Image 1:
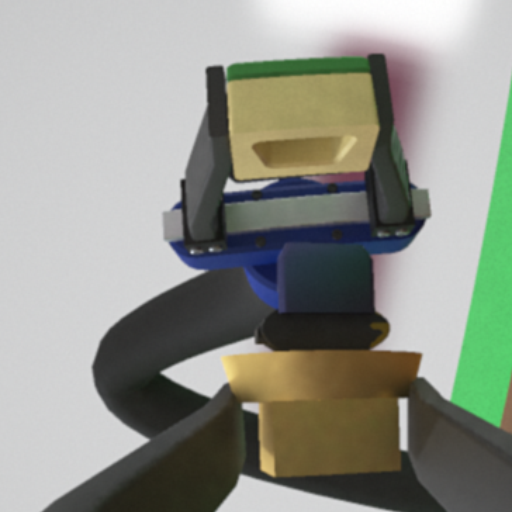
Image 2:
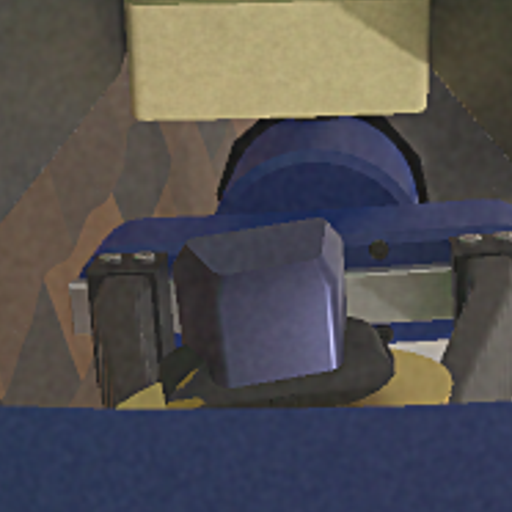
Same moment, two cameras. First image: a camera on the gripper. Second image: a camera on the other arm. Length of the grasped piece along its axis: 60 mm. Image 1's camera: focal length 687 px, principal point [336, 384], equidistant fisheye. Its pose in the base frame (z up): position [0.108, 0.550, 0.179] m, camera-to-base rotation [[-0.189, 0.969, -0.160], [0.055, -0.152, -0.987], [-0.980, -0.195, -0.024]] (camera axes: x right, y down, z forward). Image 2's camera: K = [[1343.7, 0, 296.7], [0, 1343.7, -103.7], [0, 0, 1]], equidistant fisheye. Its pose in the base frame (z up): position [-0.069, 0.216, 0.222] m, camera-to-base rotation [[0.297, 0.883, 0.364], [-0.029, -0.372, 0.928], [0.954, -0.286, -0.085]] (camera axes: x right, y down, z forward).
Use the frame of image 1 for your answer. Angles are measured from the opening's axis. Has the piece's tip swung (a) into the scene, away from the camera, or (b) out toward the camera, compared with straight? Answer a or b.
b
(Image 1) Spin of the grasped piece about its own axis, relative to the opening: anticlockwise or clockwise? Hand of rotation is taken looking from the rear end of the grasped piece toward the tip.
Clockwise
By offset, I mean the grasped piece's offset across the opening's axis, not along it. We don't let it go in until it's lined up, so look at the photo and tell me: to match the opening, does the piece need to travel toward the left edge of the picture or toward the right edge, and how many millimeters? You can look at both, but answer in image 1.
Toward the left edge, 2 mm
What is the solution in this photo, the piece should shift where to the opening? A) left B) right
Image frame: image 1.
A
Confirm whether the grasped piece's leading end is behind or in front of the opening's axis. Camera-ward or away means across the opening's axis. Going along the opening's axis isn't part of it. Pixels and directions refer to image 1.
Behind
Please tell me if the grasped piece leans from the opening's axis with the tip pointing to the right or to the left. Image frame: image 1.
Right
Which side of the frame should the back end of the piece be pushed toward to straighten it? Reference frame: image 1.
Right
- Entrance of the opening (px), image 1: [303, 153]
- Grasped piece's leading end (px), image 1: [320, 248]
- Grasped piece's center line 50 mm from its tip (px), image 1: [326, 432]
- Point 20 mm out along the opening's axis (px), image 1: [310, 218]
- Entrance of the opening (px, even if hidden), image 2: [275, 66]
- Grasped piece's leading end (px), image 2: [261, 247]
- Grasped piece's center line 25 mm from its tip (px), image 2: [276, 384]
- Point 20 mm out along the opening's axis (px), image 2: [276, 184]
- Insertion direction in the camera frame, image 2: [0.00, -0.93, -0.37]
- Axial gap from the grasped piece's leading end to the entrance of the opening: 26 mm
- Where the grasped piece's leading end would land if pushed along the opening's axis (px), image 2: [259, 91]
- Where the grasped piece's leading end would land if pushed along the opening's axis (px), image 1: [311, 163]
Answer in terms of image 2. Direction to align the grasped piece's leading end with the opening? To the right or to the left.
Right
